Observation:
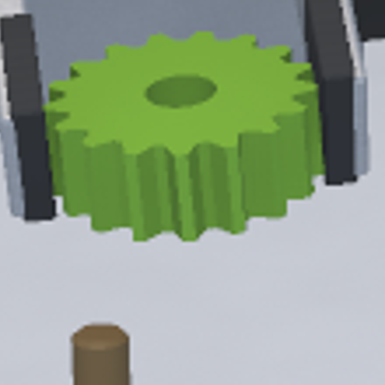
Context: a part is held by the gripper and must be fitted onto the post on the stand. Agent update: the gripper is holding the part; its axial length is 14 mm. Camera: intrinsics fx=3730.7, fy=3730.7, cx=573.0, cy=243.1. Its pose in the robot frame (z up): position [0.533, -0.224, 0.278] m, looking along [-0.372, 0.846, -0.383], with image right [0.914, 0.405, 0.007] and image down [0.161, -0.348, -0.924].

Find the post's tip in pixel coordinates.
[99, 332]
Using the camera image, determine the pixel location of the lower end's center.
[189, 176]
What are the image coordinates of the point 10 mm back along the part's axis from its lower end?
[183, 116]
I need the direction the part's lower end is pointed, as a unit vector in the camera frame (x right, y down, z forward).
[0.04, 0.87, 0.49]
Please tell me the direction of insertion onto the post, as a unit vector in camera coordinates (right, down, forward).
[-0.01, 0.92, 0.38]
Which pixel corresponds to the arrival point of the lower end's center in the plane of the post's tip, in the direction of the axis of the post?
[194, 321]
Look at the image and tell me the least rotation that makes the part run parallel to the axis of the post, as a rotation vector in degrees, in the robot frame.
[-7, 0, 0]
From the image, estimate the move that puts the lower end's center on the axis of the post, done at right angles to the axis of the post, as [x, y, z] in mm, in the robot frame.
[-10.9, -9.5, 0.0]
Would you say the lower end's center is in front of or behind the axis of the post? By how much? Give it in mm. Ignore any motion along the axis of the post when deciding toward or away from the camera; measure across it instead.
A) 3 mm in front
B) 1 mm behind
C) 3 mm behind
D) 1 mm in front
C
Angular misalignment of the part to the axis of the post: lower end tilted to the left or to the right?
Right
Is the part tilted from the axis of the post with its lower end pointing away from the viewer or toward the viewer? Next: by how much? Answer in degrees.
Away, 7 degrees
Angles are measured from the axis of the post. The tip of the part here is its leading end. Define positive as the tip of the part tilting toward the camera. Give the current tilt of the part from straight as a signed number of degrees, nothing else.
-7
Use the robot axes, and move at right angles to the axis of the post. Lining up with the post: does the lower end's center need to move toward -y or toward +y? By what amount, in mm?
-y, 10 mm
